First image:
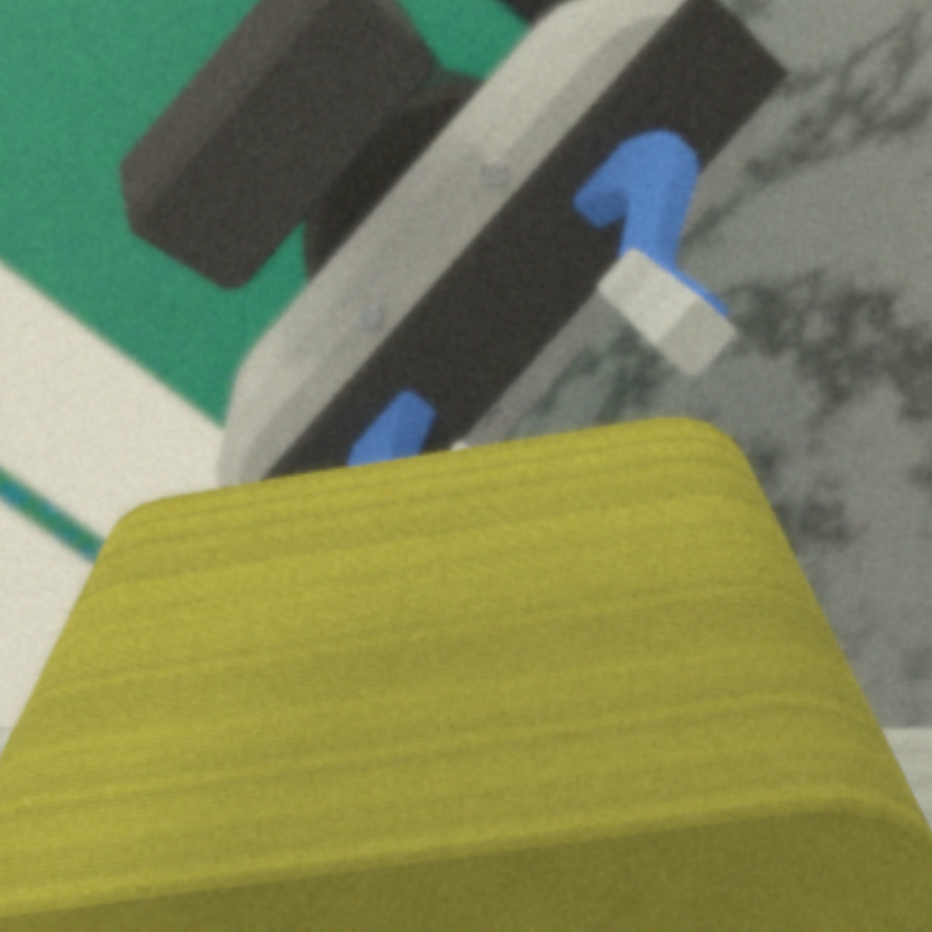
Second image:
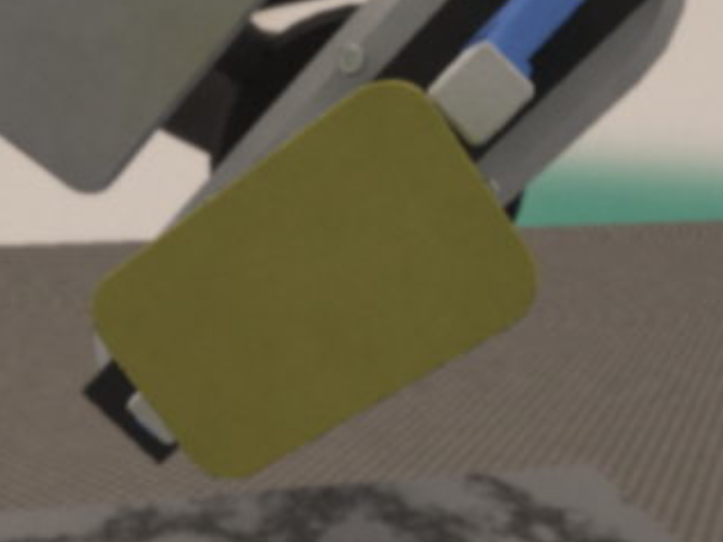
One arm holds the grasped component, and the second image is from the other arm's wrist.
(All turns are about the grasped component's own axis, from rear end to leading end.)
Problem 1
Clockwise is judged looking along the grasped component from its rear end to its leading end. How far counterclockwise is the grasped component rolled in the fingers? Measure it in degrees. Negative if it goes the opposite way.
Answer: 11
